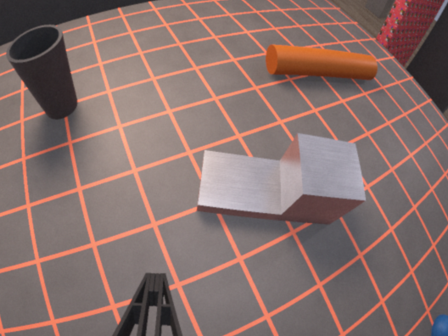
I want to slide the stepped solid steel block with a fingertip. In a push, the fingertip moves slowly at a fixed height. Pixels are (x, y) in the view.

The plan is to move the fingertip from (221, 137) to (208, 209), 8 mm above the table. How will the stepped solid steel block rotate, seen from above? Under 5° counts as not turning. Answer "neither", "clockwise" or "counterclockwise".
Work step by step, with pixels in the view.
In the view, it goes mostly down.
The center of mass is at (297, 183). Projected to the push's height, it's at (290, 191).
The push's line passes left of the center of mass.
Pushing down, left of the center of mass, turns it counterclockwise.
Answer: counterclockwise
